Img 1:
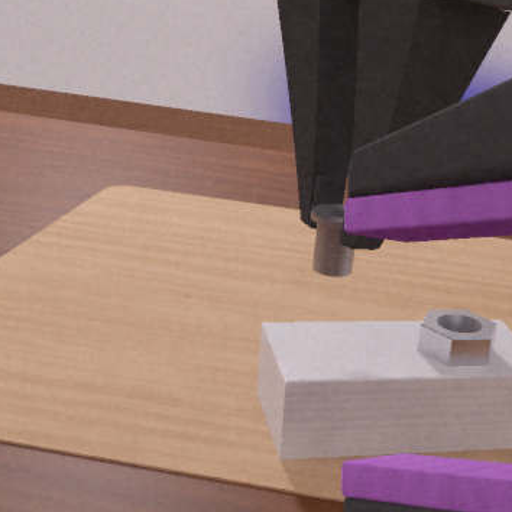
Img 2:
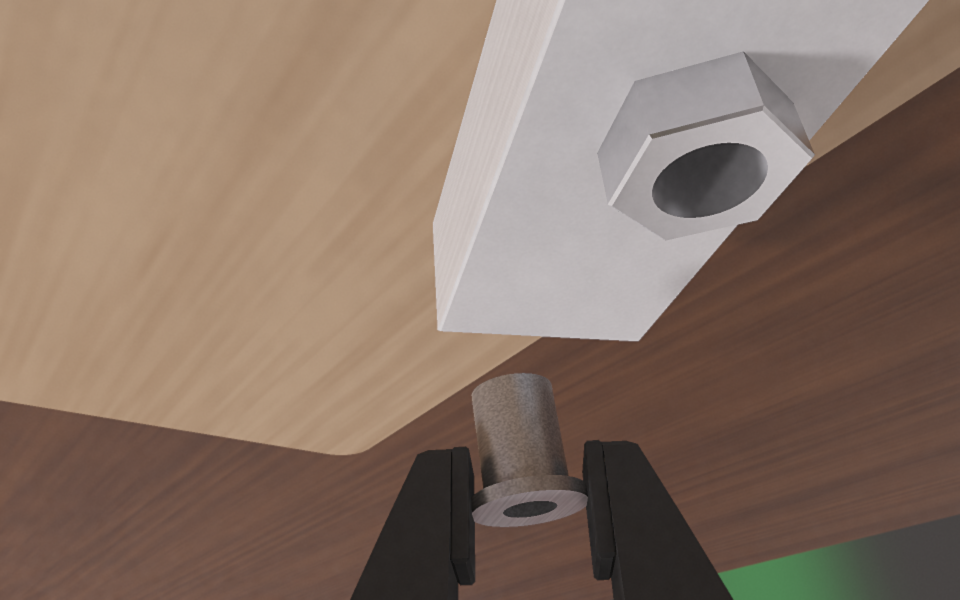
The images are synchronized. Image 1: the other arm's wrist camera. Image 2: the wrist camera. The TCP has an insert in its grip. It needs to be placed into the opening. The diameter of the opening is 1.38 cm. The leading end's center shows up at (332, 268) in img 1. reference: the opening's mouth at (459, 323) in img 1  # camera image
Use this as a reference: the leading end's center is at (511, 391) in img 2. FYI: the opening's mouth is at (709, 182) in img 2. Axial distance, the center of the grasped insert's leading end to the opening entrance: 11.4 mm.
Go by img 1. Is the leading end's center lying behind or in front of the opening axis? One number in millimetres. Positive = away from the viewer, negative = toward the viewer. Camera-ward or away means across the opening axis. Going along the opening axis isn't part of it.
3
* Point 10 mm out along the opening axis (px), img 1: (464, 292)
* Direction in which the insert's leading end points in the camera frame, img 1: [-0.12, 0.89, 0.44]
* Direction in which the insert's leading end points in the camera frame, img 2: [-0.12, -0.84, 0.53]
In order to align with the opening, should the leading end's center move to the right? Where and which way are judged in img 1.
Yes
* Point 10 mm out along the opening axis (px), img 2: (729, 249)
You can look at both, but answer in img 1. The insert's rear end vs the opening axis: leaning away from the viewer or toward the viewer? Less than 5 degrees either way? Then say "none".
none
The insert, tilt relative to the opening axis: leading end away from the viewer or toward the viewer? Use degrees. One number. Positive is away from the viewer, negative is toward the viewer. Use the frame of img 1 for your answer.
2
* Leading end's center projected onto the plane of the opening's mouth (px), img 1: (328, 303)
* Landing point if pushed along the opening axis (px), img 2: (505, 325)
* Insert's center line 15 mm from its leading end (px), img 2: (527, 489)
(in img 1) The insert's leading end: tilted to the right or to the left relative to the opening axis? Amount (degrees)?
Left, 2 degrees
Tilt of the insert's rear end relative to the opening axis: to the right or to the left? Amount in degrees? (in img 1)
Right, 2 degrees
